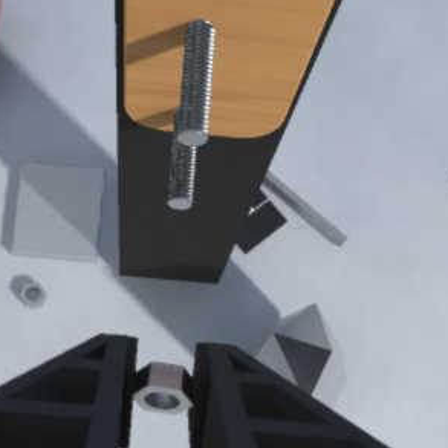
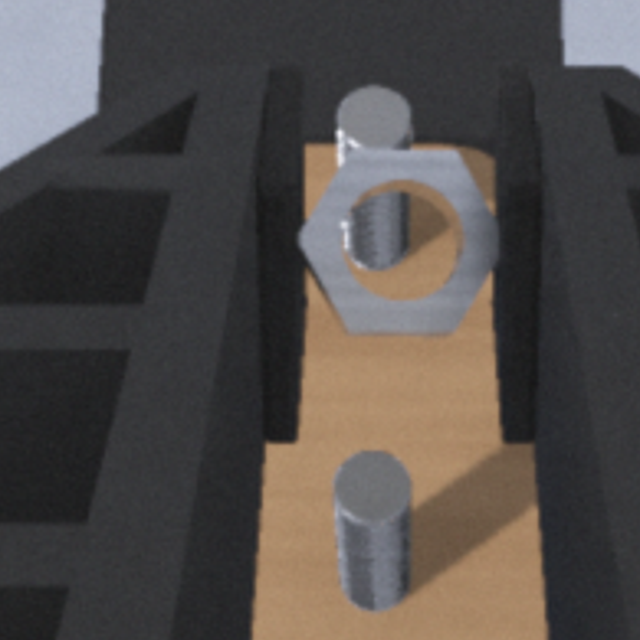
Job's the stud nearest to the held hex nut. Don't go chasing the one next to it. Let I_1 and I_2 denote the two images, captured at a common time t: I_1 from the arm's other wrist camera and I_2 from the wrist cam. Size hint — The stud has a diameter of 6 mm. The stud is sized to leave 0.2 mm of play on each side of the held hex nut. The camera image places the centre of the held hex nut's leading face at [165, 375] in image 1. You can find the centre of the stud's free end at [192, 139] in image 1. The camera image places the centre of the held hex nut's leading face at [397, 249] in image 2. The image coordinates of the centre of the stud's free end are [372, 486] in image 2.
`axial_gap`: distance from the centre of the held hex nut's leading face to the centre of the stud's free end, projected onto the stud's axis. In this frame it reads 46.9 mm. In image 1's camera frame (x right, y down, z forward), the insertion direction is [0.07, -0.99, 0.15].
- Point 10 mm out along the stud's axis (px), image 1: [188, 188]
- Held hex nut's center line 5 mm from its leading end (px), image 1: [162, 400]
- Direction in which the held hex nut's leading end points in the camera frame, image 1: [0.11, -0.88, 0.47]
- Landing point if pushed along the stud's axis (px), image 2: [397, 518]
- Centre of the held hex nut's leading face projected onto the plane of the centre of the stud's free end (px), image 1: [183, 131]
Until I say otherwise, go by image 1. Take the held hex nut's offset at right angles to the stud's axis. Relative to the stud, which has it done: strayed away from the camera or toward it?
toward
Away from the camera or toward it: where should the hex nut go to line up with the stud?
Away from it
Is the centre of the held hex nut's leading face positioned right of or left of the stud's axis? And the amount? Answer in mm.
1.7 mm left
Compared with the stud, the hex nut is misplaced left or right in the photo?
Left
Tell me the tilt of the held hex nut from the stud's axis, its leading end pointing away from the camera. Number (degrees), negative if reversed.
19
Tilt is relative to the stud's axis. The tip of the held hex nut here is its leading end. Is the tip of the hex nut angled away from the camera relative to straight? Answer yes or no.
yes
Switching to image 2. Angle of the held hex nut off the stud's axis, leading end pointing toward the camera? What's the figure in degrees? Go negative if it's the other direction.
-19
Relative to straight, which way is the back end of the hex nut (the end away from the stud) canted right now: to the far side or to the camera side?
Camera side
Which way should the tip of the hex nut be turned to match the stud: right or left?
Right
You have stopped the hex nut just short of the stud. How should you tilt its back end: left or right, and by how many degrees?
Left, 3°
